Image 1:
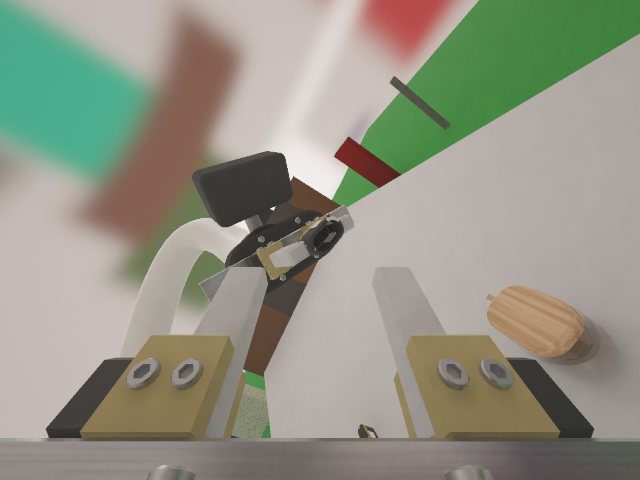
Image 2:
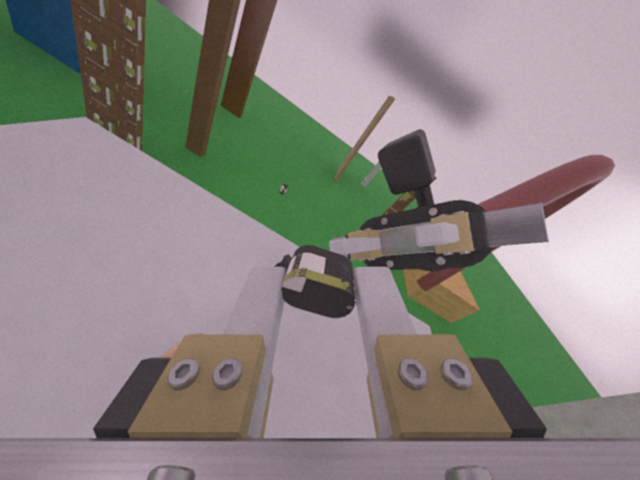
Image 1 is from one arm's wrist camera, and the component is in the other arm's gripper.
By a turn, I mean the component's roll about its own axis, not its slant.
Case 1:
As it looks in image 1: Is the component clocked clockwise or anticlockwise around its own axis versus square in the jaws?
anticlockwise

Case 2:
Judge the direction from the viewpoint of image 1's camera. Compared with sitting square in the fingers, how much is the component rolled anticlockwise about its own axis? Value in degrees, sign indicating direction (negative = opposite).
+18

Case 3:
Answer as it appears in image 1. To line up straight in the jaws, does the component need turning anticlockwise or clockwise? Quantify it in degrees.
18 deg clockwise

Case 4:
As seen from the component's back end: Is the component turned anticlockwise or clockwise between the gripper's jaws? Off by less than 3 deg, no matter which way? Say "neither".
clockwise
